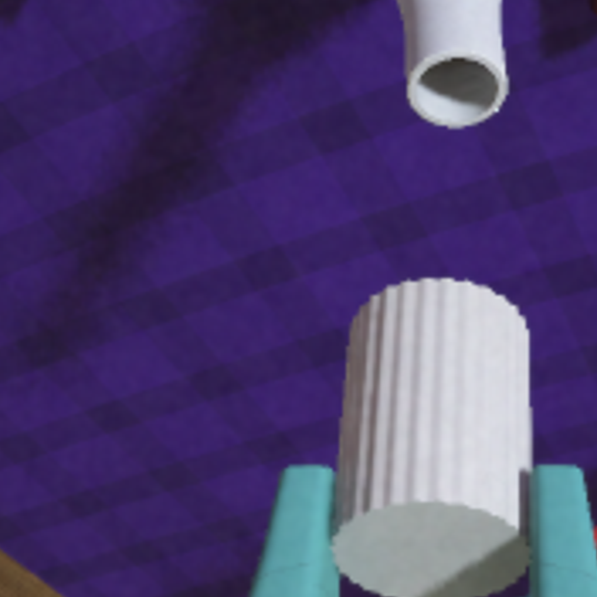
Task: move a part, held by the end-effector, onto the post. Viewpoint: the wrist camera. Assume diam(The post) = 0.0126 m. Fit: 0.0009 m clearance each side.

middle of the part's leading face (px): (439, 338)
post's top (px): (457, 90)
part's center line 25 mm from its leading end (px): (431, 541)
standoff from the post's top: 39.1 mm
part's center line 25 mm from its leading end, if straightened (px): (451, 541)
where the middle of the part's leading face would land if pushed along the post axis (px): (427, 105)

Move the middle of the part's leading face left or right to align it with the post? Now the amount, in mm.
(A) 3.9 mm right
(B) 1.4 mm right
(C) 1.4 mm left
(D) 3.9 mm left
A

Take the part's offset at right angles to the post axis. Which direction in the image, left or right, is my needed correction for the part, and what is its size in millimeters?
Right, 3.9 mm

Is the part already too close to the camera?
No

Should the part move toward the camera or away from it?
toward

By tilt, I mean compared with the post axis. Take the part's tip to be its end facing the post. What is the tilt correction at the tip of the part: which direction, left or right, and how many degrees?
Left, 4°

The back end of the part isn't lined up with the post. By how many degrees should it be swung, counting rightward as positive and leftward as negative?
+4°
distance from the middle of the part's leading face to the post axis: 4.4 mm
